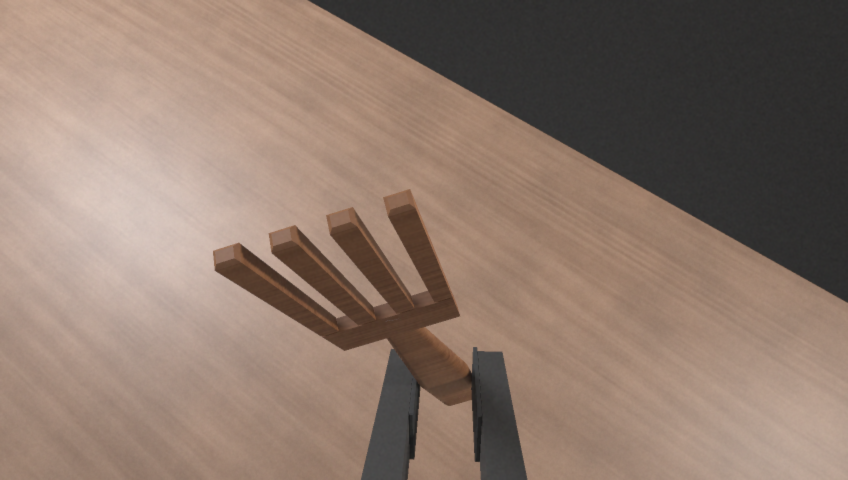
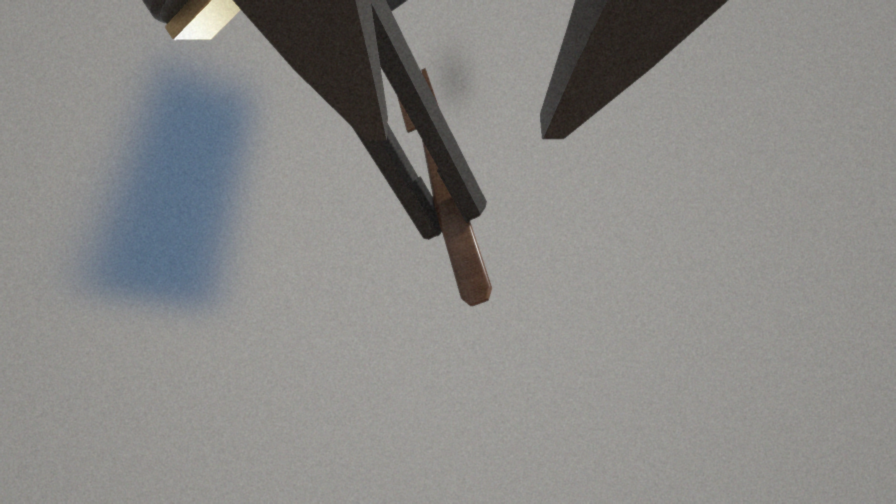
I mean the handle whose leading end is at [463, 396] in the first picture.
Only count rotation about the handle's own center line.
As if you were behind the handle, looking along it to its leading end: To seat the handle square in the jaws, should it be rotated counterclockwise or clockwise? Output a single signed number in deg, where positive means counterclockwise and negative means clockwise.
-17
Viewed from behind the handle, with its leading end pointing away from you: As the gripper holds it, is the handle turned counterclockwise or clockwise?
counterclockwise
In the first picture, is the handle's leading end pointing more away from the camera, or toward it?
away
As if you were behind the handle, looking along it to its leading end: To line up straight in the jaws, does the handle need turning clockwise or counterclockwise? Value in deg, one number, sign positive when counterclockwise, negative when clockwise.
-17
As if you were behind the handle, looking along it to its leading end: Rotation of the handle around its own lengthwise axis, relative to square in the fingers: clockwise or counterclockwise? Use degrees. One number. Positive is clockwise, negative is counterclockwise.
-17
